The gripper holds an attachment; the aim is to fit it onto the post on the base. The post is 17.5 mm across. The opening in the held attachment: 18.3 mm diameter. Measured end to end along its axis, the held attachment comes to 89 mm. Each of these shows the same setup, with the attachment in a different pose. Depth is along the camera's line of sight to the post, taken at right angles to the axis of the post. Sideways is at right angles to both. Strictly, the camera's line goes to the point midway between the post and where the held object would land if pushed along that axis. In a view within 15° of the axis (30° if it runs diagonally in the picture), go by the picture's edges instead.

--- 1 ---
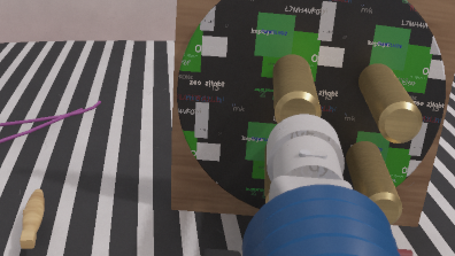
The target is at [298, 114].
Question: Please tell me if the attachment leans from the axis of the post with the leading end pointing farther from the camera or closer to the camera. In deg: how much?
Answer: 0 degrees
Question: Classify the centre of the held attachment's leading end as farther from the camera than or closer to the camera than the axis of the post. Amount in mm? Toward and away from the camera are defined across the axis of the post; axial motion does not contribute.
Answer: 0.0 mm
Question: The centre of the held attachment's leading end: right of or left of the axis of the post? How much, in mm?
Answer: 0.0 mm
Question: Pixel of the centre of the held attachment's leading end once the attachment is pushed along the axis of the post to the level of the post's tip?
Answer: [298, 114]

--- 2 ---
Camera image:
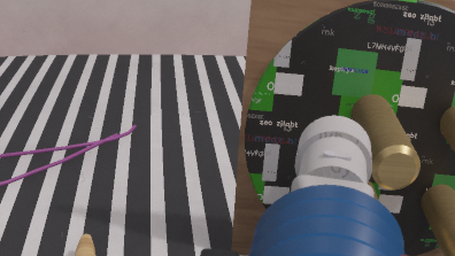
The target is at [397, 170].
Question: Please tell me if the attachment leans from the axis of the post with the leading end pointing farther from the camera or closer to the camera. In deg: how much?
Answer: 3 degrees farther
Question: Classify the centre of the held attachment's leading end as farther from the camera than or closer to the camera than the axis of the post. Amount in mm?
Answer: 16.9 mm closer
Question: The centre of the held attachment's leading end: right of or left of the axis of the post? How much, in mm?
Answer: 17.2 mm left
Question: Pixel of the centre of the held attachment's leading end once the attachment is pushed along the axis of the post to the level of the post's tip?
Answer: [333, 146]

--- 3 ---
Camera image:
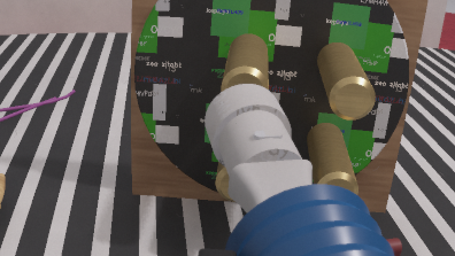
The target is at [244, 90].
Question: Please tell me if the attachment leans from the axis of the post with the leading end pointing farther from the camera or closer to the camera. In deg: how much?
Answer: 9 degrees closer
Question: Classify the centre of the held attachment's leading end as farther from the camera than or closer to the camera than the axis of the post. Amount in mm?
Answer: 2.4 mm closer
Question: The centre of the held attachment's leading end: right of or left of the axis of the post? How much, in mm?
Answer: 0.0 mm
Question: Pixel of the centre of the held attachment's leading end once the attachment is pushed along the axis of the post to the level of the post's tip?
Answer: [245, 84]

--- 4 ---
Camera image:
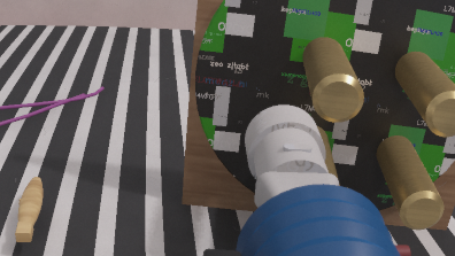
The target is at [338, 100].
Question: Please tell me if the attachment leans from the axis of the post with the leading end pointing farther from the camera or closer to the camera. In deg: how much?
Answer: 4 degrees closer
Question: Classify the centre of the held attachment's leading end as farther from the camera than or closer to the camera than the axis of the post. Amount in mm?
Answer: 5.5 mm farther
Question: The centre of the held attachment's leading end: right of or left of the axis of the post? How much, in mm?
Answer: 20.8 mm left
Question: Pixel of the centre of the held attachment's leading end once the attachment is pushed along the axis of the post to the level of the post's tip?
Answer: [280, 127]
